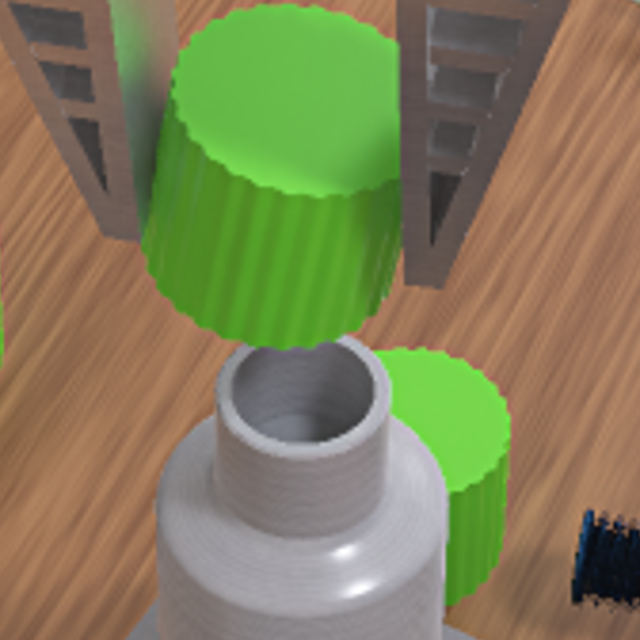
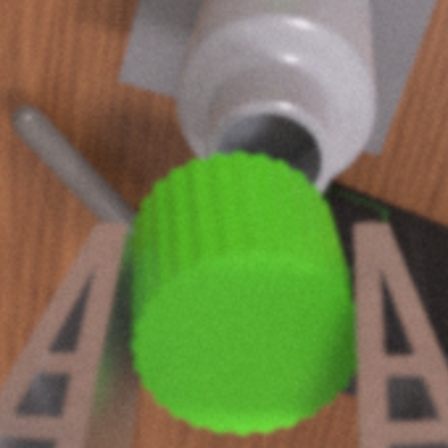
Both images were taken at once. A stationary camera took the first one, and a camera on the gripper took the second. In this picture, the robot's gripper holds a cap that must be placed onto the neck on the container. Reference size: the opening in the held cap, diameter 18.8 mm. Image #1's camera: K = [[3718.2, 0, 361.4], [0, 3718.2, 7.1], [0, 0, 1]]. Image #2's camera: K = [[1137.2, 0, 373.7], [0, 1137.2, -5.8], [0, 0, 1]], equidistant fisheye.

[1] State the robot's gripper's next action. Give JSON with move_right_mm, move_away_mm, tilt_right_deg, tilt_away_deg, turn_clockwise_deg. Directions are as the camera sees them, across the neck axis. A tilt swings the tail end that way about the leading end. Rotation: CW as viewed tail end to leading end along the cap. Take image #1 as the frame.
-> {"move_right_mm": 3.4, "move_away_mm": -0.2, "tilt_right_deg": -9, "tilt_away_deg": 2, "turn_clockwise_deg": 0}
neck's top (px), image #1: x=302, y=389
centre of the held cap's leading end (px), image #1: x=268, y=251
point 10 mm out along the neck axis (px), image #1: x=303, y=319
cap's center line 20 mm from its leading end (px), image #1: x=302, y=105
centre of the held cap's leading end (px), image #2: x=232, y=241
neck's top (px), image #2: x=269, y=160
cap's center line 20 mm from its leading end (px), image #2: x=248, y=342
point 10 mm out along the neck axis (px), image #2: x=264, y=198
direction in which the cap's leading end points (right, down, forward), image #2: [-0.19, -0.34, 0.92]
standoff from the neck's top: 19 mm
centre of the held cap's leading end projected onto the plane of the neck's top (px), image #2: x=244, y=164
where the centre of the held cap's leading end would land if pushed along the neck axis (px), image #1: x=268, y=387
